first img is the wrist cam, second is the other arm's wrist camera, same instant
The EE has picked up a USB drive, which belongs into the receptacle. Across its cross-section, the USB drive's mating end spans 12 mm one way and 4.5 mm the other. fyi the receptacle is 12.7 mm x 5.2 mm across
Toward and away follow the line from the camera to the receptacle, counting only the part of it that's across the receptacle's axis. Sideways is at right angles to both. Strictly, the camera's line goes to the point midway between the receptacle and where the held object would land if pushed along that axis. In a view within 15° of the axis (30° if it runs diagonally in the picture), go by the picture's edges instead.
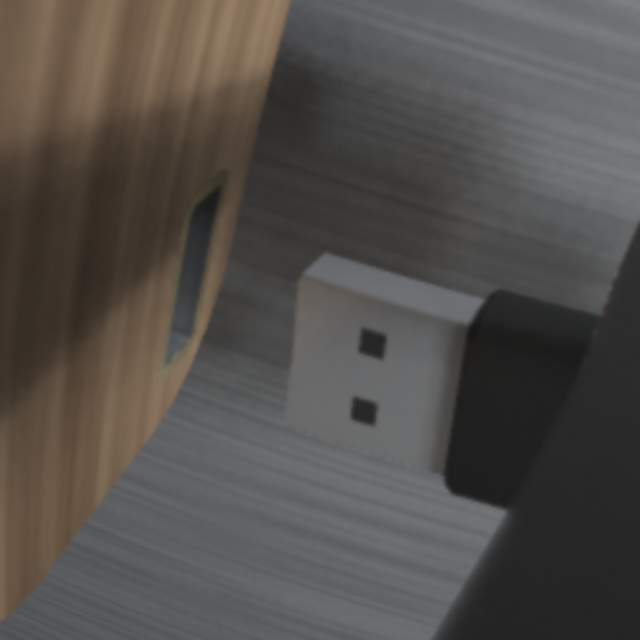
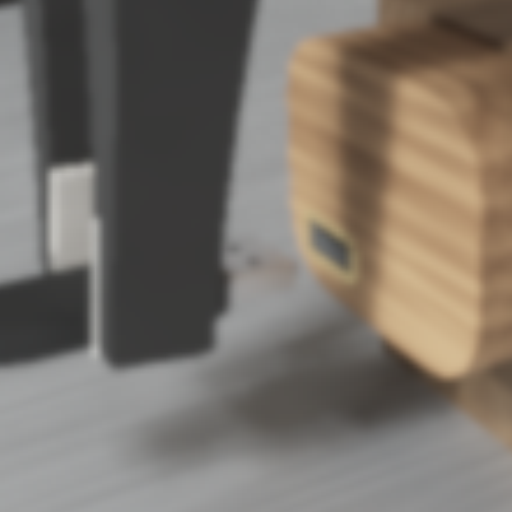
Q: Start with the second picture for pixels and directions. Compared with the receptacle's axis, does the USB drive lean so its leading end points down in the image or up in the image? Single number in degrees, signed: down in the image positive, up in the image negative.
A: 1
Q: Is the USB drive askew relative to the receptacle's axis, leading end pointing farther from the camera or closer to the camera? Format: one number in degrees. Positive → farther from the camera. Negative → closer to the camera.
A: 8
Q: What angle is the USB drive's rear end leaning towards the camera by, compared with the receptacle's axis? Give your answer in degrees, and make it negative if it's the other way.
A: 8
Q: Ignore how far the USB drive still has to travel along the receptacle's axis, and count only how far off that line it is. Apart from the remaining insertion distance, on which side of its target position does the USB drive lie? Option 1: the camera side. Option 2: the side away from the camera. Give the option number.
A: 2
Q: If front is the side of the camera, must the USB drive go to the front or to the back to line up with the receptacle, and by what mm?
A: To the front, 2 mm.
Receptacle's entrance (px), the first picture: (191, 276)
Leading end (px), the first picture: (302, 339)
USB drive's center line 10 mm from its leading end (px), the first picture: (438, 382)
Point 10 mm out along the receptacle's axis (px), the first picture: (324, 330)
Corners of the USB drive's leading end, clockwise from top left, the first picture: (298, 273), (323, 250), (306, 398), (283, 426)
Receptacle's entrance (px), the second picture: (329, 246)
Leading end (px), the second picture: (274, 261)
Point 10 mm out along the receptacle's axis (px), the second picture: (271, 261)
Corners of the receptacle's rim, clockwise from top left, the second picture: (308, 215), (351, 245), (351, 277), (309, 247)
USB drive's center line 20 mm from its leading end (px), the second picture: (159, 288)
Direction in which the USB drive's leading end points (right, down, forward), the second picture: [0.83, -0.24, 0.50]
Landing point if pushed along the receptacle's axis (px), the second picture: (322, 248)
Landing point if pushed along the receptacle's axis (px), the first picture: (193, 295)
